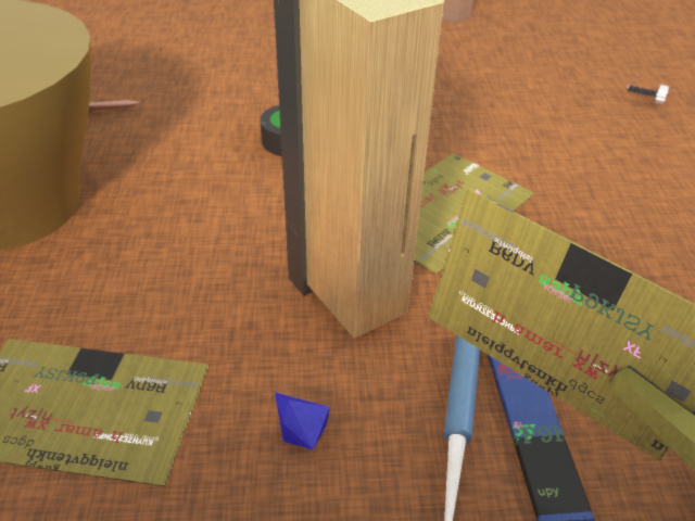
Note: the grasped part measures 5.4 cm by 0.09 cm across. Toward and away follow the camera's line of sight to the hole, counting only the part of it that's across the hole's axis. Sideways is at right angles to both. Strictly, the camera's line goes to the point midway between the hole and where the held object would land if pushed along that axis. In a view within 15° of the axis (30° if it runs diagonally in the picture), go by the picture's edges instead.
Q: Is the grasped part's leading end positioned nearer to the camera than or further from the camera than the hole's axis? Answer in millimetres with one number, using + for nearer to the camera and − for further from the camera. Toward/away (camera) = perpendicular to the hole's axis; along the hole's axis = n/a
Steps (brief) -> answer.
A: Tip at [446, 257], hole at [408, 200]
Gap along the axis ≈ 29.1 mm
Pushed straight in, it lands at [394, 210]
Its miss has a component of 3.0 px nearer to the camera
Scale that way ≈ 1.68 px/mm
Offset = 3.0 / 1.68 = 1.8 mm
Final answer: 1.8
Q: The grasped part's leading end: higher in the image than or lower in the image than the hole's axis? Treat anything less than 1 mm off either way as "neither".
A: lower
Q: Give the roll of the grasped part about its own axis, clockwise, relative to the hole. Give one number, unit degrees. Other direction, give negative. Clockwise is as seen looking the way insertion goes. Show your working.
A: Across its tip, its midline runs from [429, 313] to [466, 192]
Matched to the hole, that would run from [435, 307] to [459, 197]
So it's rolled about 9° clockwise
Final answer: 9
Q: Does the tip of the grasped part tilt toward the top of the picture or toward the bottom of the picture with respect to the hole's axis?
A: down
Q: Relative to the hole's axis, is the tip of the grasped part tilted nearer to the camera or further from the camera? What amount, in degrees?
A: nearer, 13°
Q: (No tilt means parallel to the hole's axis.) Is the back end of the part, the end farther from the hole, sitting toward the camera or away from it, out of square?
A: Away from it
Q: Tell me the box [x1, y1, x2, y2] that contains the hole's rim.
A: [400, 135, 416, 255]
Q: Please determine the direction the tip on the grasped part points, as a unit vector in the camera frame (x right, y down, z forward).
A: [-0.77, -0.48, 0.42]
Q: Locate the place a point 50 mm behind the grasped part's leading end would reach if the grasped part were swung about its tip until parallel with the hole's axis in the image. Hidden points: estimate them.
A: [556, 355]
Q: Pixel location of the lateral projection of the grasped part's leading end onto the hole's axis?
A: [460, 245]
